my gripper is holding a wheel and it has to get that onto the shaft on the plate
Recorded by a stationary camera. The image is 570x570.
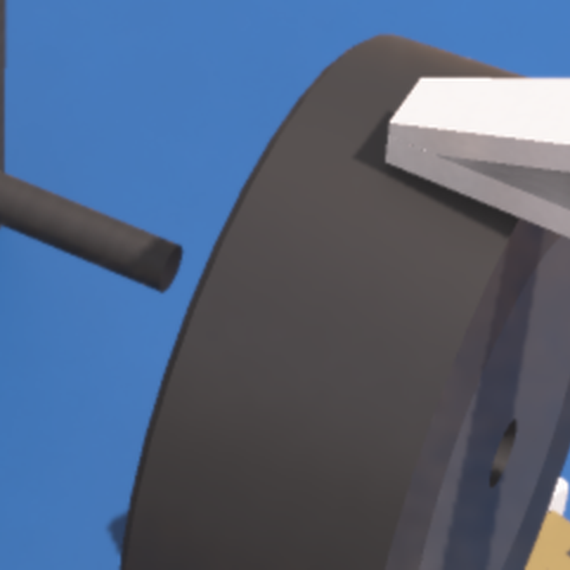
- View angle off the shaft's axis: 73 degrees
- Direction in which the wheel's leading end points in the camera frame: [-0.87, -0.28, 0.40]

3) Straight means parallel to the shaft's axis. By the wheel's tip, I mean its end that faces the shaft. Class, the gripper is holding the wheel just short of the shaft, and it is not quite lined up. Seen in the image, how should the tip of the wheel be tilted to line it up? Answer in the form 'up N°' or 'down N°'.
up 2°

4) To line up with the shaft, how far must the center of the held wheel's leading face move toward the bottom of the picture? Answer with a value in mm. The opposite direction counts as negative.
-3.9

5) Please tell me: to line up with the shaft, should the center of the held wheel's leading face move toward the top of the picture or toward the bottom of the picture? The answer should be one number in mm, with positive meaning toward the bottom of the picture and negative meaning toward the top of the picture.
-3.9
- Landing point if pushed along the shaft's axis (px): (143, 310)
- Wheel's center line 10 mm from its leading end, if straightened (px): (393, 416)
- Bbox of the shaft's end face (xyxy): [159, 245, 182, 292]

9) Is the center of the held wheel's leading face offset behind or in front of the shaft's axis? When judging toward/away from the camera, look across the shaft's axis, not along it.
In front

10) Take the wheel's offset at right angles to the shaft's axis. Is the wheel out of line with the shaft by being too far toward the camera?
Yes
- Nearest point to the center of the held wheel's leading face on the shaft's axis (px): (303, 324)

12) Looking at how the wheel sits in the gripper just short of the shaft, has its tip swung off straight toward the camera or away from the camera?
Its tip has swung 2° away from the camera.

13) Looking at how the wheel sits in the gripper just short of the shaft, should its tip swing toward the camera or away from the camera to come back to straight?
Its tip should swing 2° toward the camera.
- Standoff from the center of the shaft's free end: 12.0 mm
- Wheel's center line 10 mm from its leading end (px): (394, 411)
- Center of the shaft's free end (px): (171, 269)
